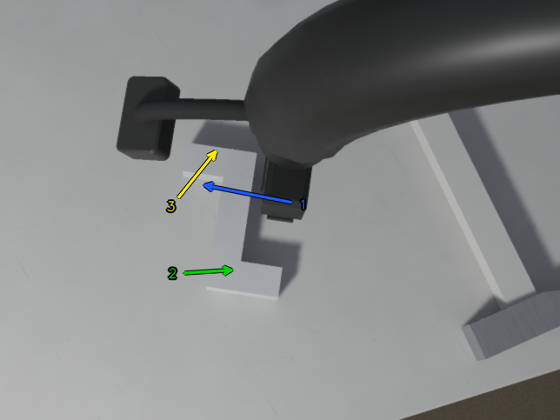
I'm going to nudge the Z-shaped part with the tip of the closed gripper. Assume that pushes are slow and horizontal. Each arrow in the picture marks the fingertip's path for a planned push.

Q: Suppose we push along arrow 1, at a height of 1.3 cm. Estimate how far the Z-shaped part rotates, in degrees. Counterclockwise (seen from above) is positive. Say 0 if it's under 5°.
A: 33
